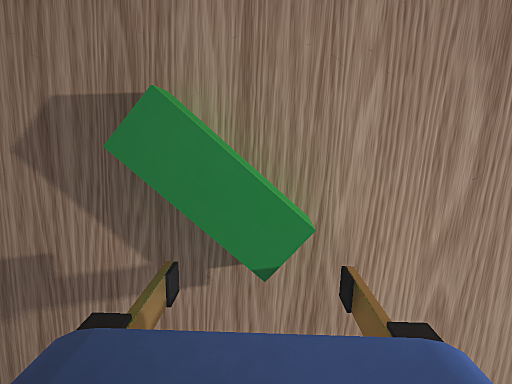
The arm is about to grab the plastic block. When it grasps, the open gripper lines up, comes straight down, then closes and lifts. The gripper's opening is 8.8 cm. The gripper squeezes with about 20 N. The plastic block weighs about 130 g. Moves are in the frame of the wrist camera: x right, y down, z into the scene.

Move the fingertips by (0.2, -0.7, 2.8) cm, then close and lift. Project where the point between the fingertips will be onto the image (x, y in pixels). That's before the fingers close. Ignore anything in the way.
(261, 254)

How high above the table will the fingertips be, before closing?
0.9 cm

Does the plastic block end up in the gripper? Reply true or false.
false
